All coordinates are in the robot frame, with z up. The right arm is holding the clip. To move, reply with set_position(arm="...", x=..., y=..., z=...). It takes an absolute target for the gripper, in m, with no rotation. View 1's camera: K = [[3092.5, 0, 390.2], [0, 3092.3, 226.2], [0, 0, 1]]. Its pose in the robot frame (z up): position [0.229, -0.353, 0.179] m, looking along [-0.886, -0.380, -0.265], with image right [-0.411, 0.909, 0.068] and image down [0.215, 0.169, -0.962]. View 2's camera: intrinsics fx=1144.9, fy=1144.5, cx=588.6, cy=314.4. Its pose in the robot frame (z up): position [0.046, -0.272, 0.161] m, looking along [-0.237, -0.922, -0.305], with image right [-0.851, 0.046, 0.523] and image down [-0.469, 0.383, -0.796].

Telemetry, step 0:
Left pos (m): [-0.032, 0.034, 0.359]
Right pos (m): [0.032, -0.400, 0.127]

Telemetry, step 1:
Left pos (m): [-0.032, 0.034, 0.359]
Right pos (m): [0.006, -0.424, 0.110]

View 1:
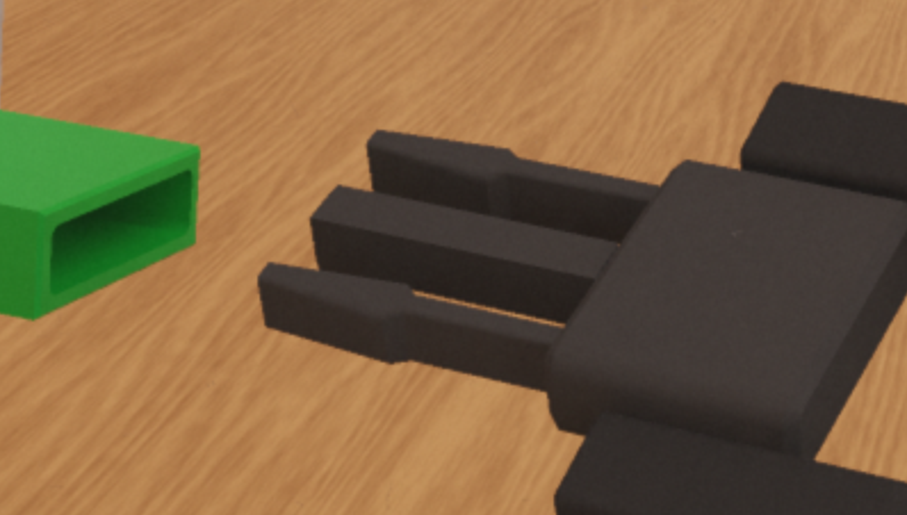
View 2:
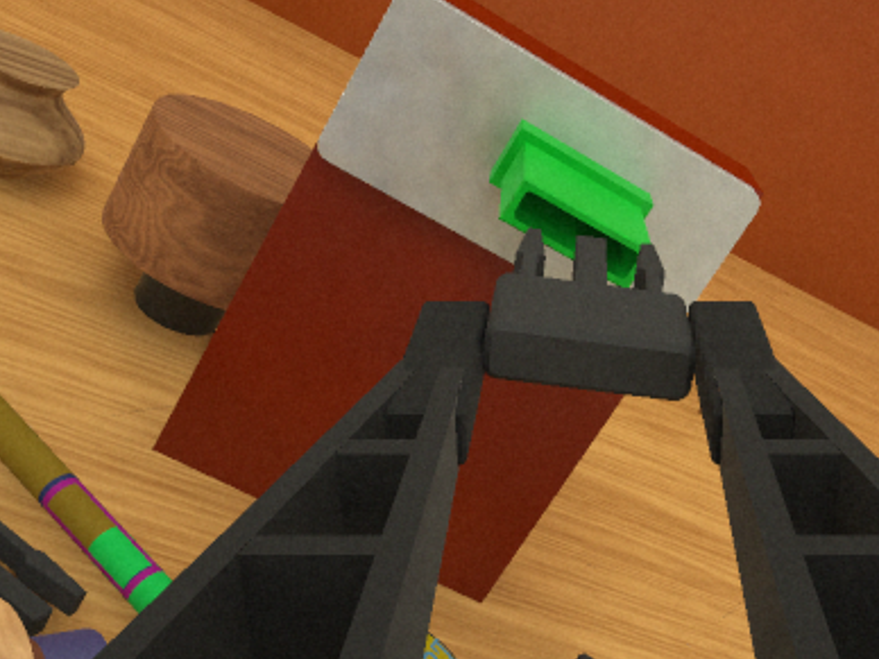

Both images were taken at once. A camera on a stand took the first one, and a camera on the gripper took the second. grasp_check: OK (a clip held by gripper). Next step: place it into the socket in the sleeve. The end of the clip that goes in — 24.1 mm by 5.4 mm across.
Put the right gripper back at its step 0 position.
set_position(arm="right", x=0.032, y=-0.400, z=0.127)

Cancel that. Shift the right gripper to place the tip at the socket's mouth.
set_position(arm="right", x=0.005, y=-0.443, z=0.106)
